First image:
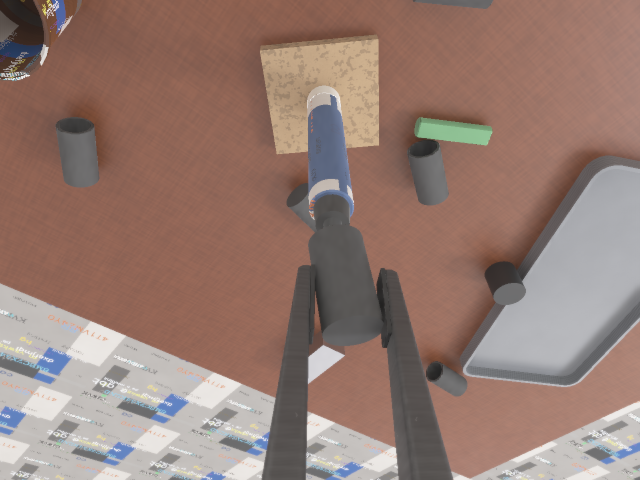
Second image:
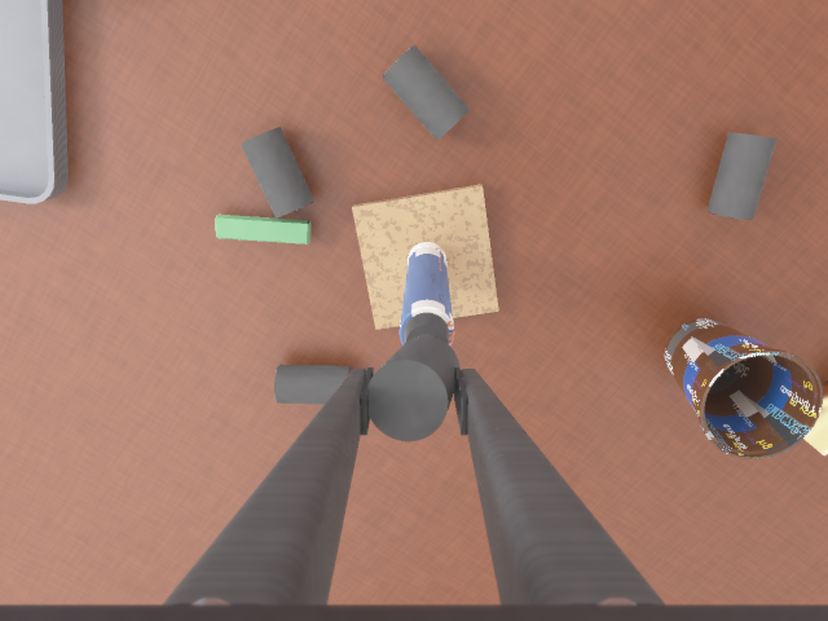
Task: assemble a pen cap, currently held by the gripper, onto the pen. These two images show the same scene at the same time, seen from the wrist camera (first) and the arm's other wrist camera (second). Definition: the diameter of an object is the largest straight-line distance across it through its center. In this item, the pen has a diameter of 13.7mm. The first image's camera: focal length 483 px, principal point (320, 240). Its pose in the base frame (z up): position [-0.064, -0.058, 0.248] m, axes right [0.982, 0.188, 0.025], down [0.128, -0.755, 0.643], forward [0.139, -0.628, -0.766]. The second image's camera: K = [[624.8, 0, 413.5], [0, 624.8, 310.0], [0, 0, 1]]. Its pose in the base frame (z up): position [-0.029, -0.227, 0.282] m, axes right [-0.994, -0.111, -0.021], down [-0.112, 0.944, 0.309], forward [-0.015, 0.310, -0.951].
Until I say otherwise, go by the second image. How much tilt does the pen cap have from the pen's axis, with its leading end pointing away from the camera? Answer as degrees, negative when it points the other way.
+11
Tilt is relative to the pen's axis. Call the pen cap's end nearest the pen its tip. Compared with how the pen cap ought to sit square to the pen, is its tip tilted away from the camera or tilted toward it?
Away from the camera
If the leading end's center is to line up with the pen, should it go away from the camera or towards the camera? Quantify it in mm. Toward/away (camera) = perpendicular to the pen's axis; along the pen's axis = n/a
Towards, 2.5 mm
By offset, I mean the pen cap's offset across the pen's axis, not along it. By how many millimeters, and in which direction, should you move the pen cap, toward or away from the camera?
2.5 mm toward the camera
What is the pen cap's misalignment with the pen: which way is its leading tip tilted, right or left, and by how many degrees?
Right, 7 degrees
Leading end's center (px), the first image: (335, 241)
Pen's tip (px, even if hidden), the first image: (333, 235)
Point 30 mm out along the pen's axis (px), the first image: (338, 298)
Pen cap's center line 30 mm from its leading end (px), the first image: (351, 320)
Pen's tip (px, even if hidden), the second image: (426, 352)
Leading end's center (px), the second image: (426, 369)
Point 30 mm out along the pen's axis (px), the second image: (426, 399)
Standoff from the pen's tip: 6.1 mm
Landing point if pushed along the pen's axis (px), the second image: (426, 360)
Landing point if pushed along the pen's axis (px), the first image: (334, 230)
